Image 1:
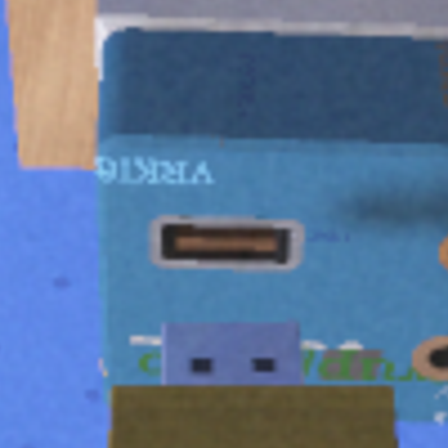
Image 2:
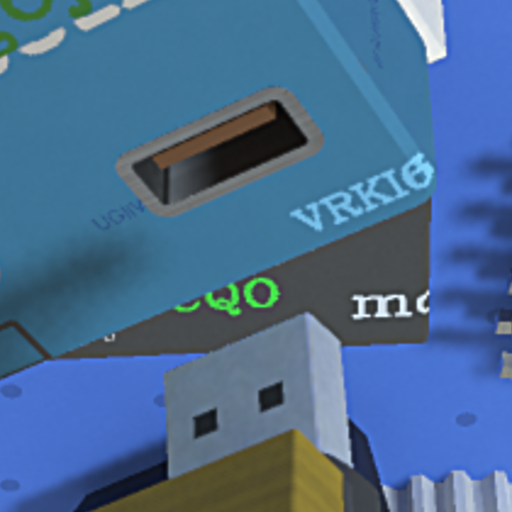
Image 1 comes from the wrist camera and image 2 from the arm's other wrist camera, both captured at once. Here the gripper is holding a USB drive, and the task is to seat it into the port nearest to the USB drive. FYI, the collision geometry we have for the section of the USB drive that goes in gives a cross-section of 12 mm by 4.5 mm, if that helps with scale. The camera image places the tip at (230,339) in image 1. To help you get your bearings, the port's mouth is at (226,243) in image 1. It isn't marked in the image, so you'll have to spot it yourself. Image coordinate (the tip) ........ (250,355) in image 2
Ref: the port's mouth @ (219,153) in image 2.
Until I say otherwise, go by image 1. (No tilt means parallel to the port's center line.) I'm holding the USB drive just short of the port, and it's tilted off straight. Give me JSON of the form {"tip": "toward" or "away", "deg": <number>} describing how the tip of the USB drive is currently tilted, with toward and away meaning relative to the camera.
{"tip": "away", "deg": 8}
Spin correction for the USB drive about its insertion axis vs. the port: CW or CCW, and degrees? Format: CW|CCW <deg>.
CW 2
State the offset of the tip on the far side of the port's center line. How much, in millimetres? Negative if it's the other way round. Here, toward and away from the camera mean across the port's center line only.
-4.6
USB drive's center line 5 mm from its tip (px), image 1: (232,378)
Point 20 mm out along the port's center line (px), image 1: (226,410)
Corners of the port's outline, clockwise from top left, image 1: (161,223), (293,227), (289,263), (160,259)
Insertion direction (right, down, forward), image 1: [0.00, -0.84, 0.55]
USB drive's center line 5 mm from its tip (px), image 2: (255,416)
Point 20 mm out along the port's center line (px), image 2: (218,364)
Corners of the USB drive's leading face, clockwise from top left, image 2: (161,371), (307,308), (341,339), (197,399)
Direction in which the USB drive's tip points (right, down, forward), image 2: [-0.06, -0.90, 0.44]
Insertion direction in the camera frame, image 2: [0.00, -0.84, 0.55]
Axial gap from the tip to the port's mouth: 15.6 mm
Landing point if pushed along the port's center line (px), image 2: (249,194)
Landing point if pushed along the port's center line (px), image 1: (230,209)
